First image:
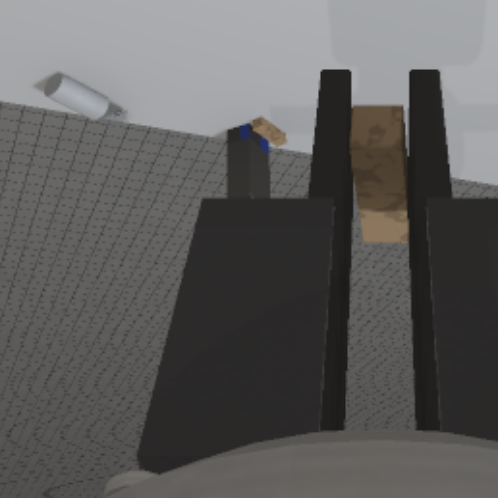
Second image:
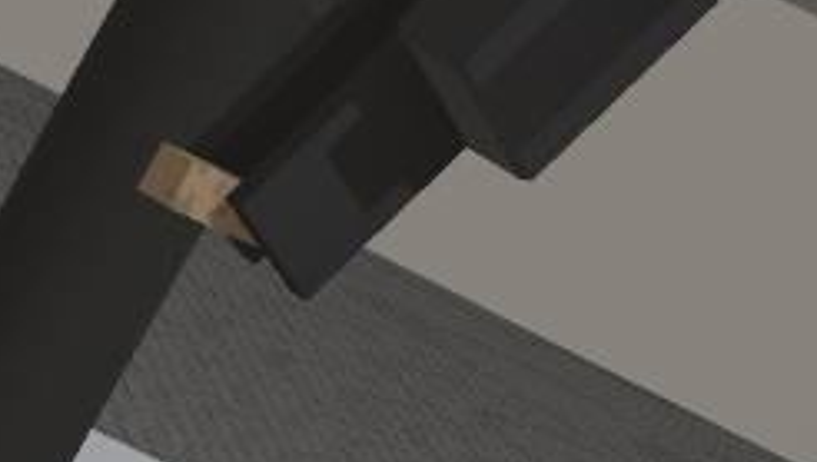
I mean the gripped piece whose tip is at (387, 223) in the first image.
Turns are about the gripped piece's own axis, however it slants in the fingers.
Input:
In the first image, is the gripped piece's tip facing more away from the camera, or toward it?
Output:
away
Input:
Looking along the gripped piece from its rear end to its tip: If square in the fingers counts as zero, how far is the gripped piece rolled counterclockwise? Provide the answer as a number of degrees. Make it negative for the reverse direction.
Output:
-3
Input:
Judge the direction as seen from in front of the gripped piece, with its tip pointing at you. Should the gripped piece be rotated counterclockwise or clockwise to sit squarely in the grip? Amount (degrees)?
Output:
clockwise, 3°
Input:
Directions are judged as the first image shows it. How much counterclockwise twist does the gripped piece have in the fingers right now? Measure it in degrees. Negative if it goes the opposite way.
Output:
-3
